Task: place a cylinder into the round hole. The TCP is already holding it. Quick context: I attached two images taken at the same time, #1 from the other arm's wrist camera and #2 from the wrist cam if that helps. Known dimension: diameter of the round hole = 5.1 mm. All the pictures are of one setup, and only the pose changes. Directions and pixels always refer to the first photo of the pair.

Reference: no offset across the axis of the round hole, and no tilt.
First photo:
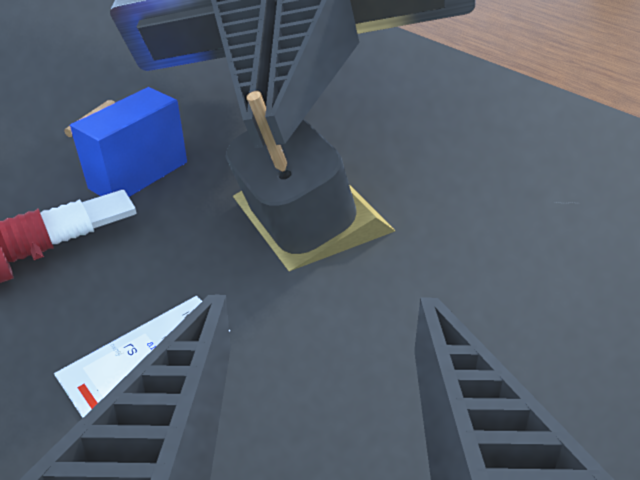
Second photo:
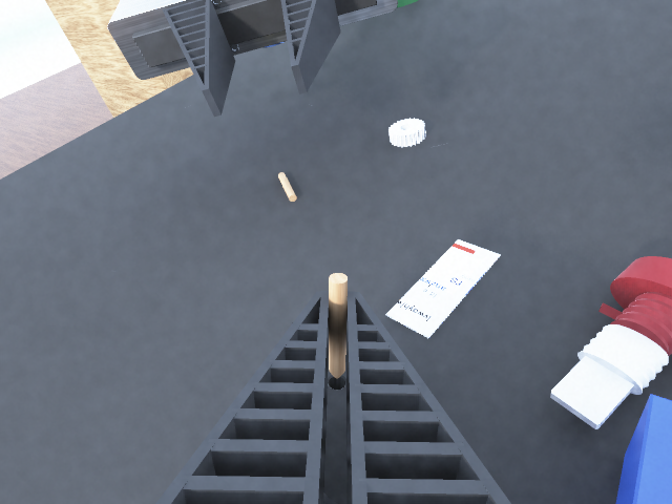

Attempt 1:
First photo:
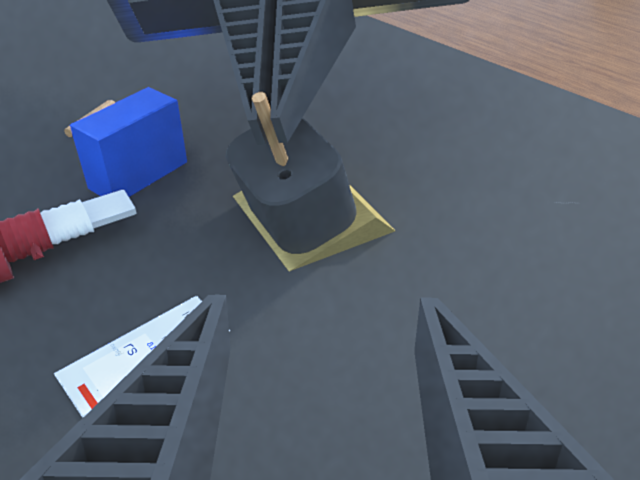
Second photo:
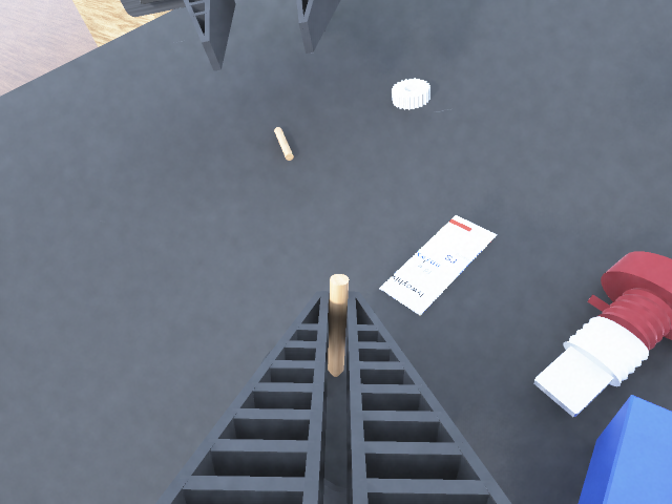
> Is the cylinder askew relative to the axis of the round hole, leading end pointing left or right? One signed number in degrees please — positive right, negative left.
-1
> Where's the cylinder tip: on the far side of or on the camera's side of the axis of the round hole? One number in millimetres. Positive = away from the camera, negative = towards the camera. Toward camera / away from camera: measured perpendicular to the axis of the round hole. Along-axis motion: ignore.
5
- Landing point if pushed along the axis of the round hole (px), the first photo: (283, 165)

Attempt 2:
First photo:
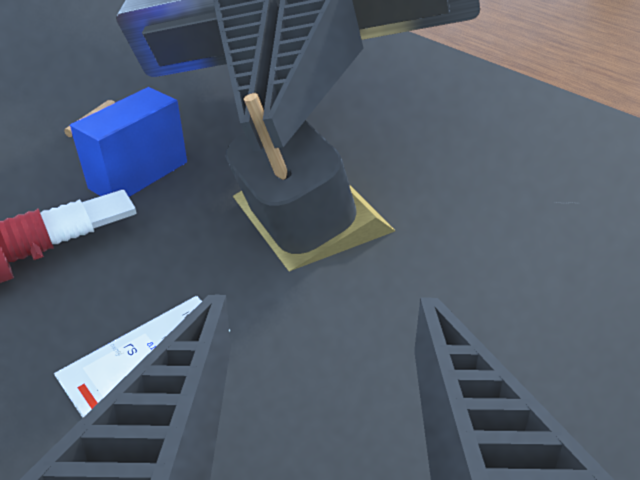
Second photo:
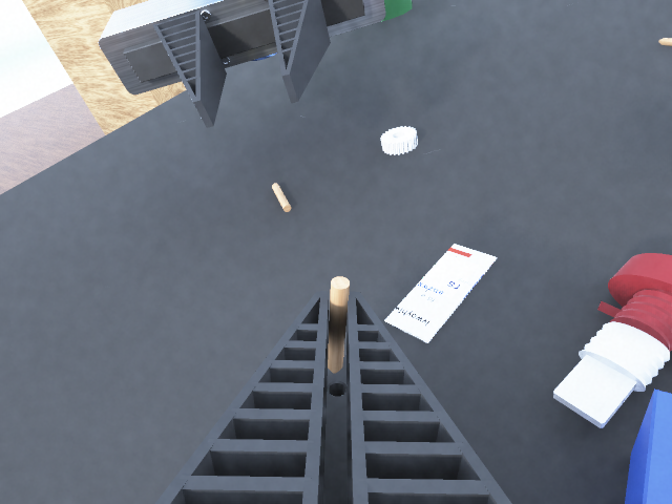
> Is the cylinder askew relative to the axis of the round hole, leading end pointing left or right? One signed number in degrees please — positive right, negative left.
0
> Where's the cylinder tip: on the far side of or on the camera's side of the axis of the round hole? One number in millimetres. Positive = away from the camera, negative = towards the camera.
-5
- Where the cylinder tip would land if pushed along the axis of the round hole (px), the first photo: (285, 182)

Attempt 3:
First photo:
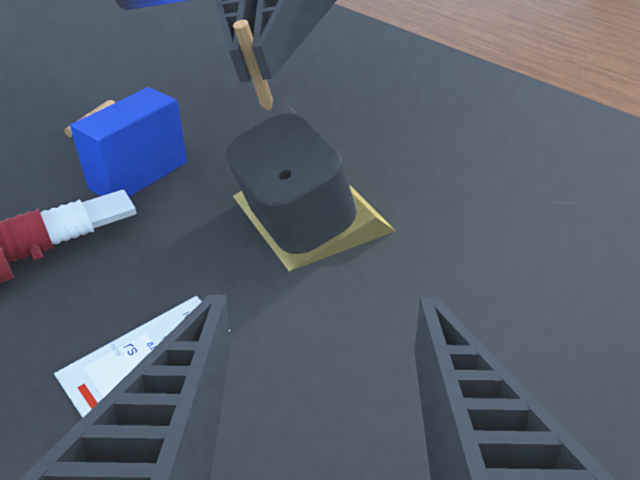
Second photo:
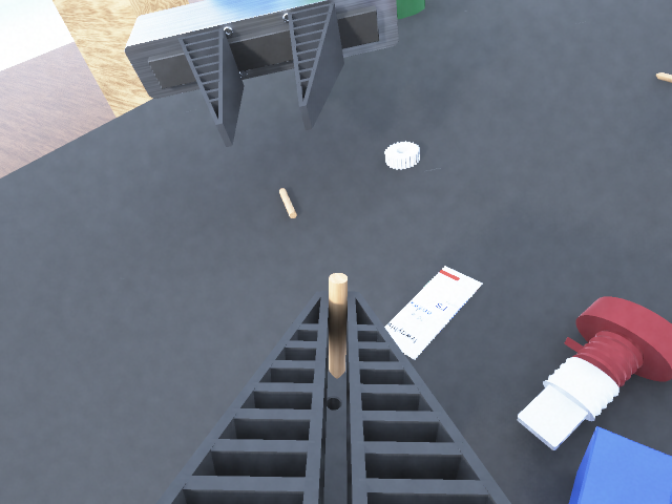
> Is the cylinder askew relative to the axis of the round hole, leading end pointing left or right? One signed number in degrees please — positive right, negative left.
-2
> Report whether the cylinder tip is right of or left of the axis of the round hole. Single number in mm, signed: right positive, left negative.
3
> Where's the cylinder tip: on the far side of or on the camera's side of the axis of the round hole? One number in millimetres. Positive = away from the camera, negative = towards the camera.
9
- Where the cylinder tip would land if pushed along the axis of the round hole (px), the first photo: (287, 156)

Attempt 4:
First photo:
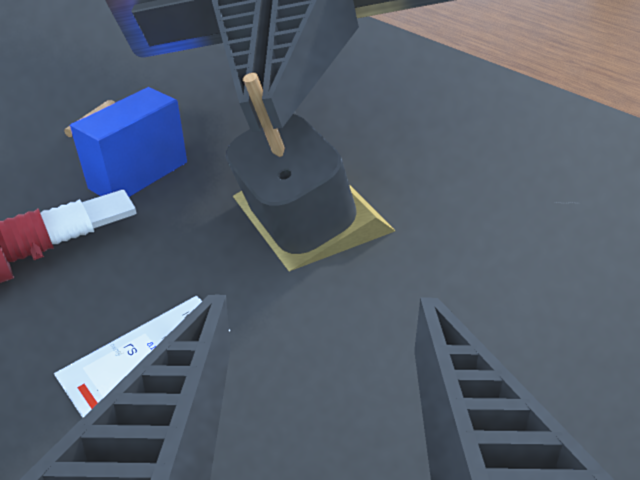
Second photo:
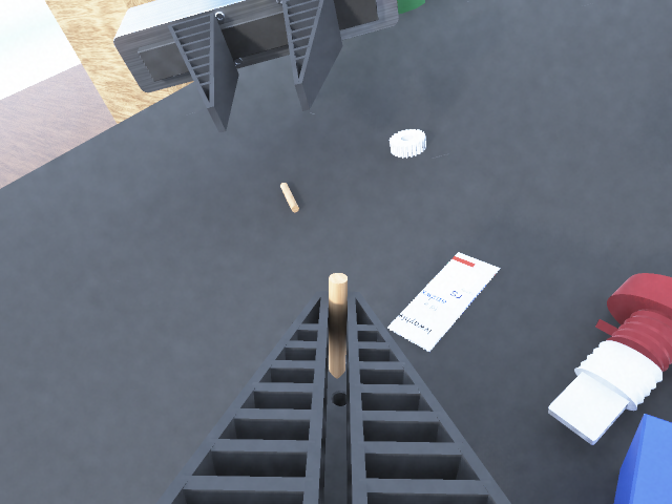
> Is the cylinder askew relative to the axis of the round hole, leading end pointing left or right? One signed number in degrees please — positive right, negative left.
0
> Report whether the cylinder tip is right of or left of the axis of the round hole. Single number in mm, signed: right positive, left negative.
1
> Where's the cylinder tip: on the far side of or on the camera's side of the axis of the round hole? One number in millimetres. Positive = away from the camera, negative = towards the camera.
0
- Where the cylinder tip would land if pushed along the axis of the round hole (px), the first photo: (287, 173)

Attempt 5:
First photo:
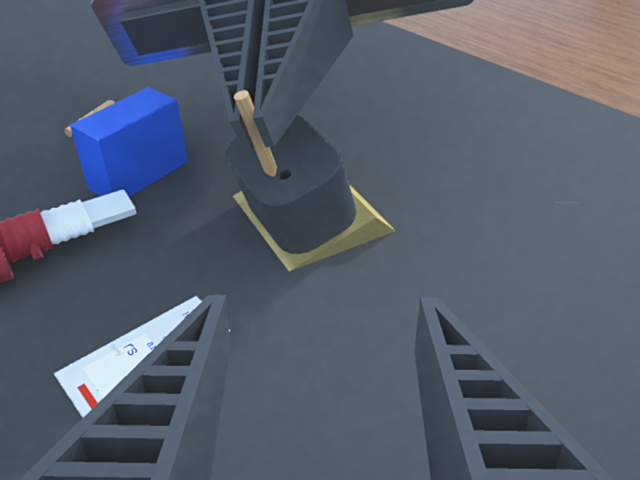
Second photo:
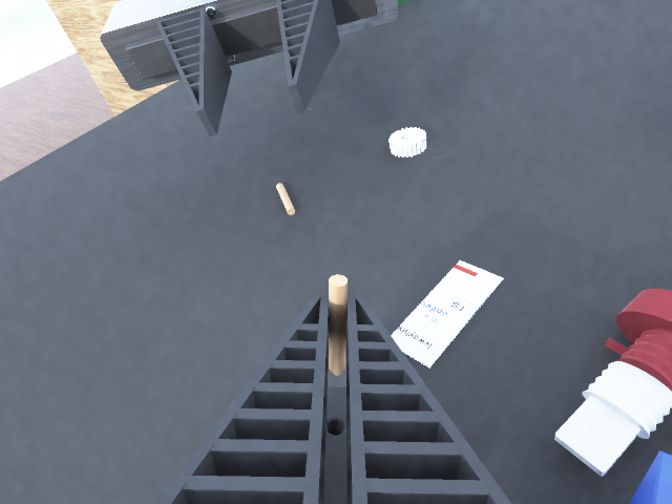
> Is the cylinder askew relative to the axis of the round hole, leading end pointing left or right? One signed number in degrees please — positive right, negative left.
-1
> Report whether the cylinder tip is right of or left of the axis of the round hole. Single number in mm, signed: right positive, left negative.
-4
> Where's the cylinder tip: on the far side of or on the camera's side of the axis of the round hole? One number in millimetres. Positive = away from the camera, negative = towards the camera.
-10
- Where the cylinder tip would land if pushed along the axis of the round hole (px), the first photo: (281, 194)
